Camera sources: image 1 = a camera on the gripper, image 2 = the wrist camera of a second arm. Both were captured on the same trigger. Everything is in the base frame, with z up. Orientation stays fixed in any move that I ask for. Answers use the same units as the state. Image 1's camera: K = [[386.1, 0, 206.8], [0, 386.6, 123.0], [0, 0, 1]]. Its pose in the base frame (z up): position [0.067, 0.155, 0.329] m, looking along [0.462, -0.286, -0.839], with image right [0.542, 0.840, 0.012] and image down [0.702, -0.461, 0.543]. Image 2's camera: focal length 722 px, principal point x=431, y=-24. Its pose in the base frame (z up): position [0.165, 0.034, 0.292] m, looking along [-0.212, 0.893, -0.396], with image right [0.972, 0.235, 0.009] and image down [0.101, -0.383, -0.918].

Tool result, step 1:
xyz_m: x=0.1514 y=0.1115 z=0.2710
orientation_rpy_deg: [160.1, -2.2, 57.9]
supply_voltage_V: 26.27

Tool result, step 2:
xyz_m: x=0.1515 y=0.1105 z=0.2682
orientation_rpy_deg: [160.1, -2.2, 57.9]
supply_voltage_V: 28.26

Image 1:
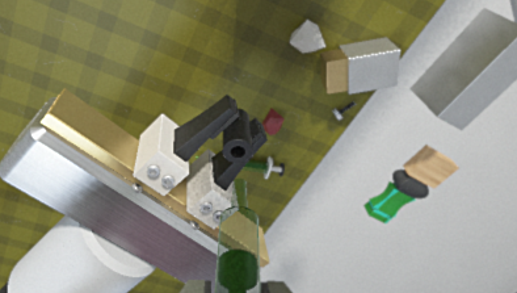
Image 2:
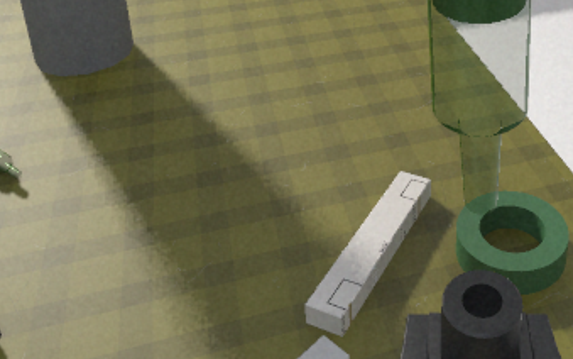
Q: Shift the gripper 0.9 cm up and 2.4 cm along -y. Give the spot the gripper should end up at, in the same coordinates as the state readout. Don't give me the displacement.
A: x=0.1515 y=0.0865 z=0.2772
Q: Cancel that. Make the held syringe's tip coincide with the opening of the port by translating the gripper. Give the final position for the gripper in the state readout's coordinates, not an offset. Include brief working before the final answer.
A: Now at x=0.1515 y=0.1105 z=0.2682
Move by x=0.0008 y=0.0005 z=-0.0191
x: 0.1515 + 0.0008 = 0.1523
y: 0.1105 + 0.0005 = 0.1110
z: 0.2682 - 0.0191 = 0.2491
Final answer: x=0.1523 y=0.1110 z=0.2491
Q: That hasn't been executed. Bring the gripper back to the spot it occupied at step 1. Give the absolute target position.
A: x=0.1514 y=0.1115 z=0.2710
